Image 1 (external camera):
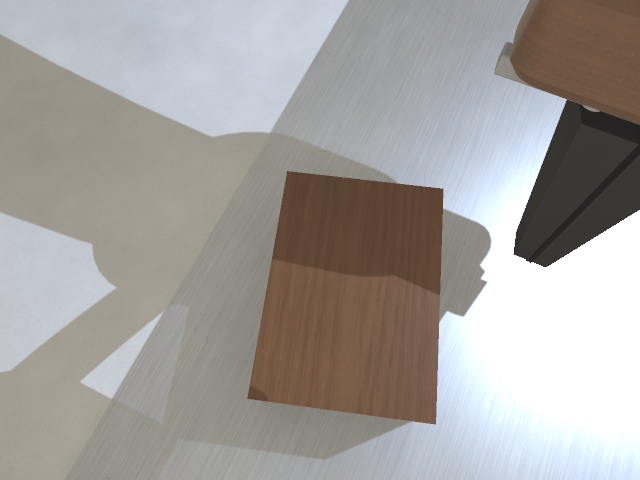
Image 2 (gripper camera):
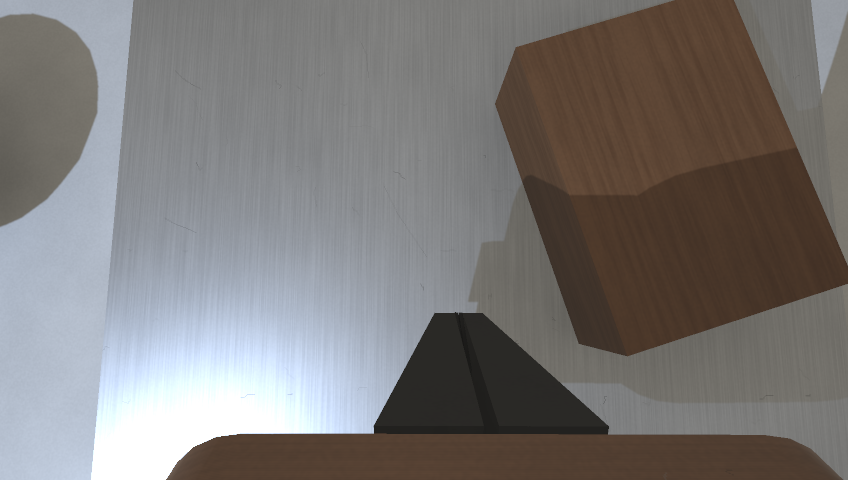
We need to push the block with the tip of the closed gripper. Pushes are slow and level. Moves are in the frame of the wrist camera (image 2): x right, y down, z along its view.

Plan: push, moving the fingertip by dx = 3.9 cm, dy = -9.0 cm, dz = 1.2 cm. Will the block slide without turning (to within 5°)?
No

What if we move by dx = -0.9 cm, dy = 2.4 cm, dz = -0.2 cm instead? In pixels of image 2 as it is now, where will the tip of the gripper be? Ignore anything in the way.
[425, 425]
